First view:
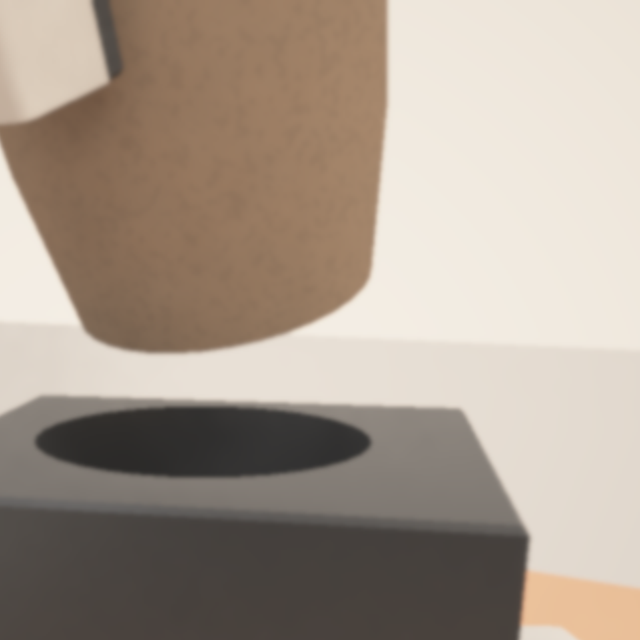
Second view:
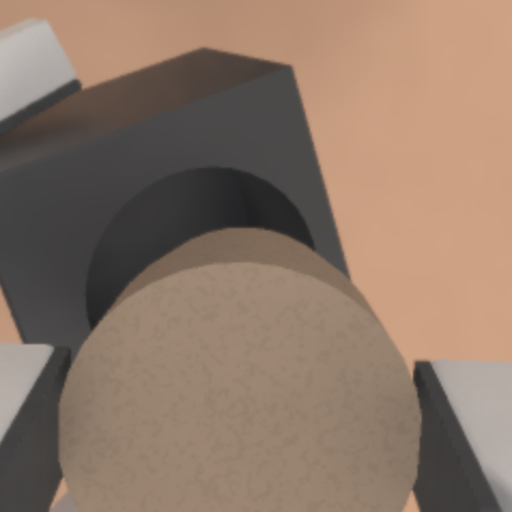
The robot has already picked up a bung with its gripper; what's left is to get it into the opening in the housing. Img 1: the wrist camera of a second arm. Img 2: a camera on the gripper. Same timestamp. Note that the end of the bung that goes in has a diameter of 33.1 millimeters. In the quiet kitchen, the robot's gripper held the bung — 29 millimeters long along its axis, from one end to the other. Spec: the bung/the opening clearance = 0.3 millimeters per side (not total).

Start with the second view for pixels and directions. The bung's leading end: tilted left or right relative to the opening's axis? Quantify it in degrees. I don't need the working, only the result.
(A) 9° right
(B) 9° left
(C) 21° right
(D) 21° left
C

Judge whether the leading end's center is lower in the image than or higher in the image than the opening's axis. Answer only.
lower

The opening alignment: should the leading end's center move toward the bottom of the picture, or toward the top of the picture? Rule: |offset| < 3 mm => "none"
none

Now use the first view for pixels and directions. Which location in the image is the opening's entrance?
(202, 435)

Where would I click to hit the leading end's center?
(222, 286)

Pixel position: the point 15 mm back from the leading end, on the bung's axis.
(194, 126)

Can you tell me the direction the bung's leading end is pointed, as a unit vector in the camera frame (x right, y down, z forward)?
[0.19, 0.82, 0.53]

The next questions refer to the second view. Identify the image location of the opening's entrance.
(206, 286)

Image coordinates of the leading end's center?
(243, 337)

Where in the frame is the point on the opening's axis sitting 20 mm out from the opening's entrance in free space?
(258, 334)

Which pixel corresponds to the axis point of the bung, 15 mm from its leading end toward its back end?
(241, 383)

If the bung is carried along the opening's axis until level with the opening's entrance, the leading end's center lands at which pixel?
(206, 301)

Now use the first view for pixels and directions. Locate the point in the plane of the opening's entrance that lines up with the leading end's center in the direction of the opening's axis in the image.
(221, 437)

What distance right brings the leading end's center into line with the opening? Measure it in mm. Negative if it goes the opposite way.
-1.9
